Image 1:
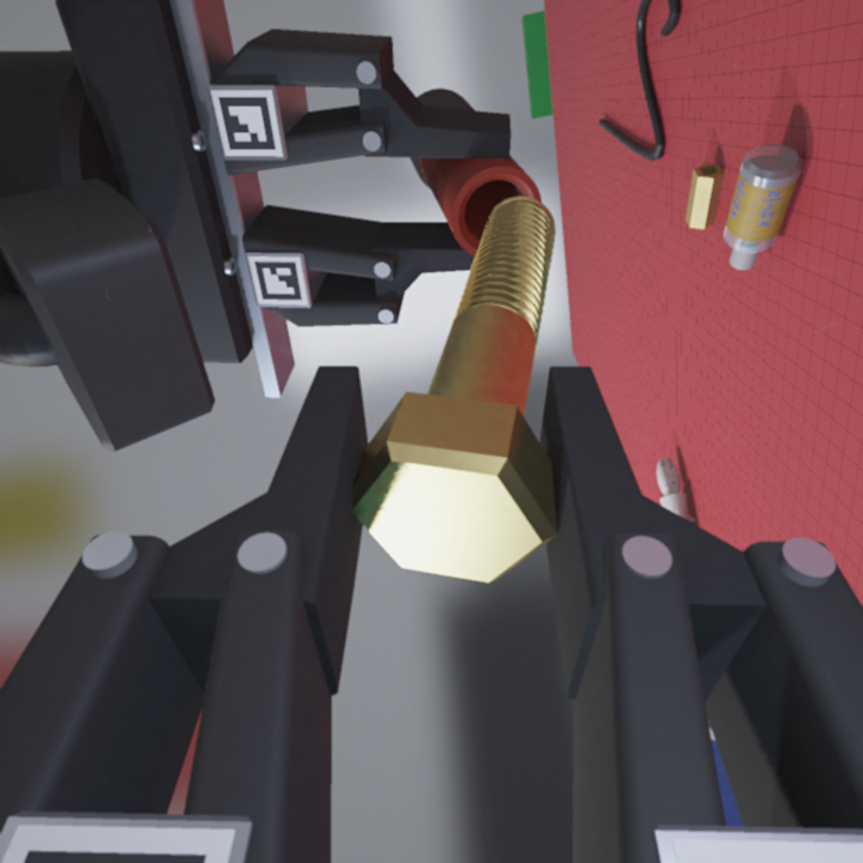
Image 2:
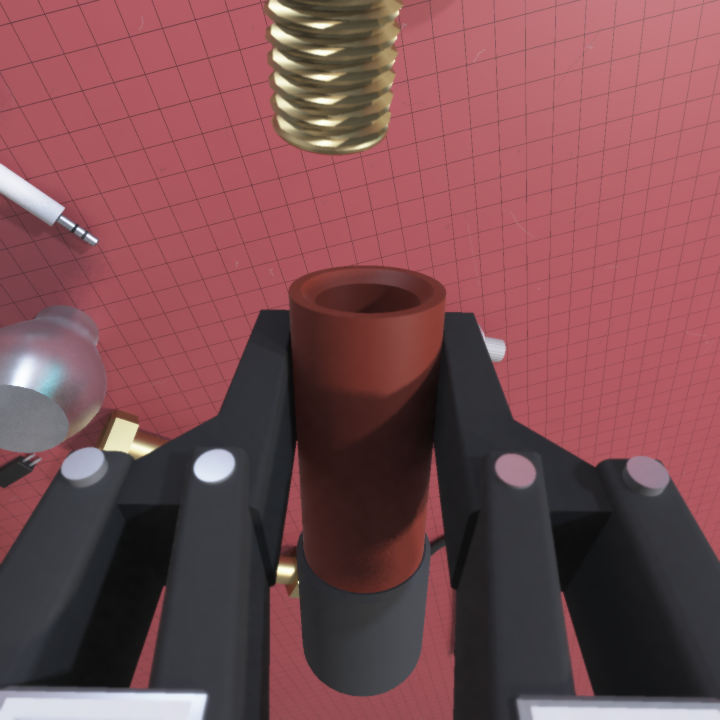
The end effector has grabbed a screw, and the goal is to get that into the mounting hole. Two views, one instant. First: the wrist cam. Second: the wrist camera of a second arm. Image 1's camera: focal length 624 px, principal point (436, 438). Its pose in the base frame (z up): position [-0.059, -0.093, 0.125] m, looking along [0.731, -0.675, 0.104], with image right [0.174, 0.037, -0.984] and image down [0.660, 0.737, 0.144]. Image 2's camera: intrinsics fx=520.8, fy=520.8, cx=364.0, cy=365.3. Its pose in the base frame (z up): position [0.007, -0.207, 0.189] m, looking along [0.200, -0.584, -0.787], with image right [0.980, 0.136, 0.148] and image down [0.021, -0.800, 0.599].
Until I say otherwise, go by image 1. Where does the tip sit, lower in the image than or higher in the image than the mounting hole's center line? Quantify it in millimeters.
higher, 5 mm
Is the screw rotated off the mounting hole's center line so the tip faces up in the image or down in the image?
up
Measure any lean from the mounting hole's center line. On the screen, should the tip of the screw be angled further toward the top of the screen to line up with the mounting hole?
No
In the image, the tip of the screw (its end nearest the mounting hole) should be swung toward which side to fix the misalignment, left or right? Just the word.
left
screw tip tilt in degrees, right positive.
22.4
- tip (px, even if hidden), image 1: (521, 228)
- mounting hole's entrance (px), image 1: (497, 215)
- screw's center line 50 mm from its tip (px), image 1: (487, 358)
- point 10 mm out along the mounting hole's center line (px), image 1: (507, 229)
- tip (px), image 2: (331, 127)
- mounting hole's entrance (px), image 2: (367, 288)
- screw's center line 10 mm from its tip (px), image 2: (332, 45)
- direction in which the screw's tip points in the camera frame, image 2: [-0.07, 0.64, 0.77]
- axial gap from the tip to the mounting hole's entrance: 23 mm
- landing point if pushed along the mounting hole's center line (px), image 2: (333, 288)
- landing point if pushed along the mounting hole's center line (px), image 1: (496, 195)
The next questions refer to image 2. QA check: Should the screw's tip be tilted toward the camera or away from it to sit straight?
The tip should be tilted 22.7° toward the camera.
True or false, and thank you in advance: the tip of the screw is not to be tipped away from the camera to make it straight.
True
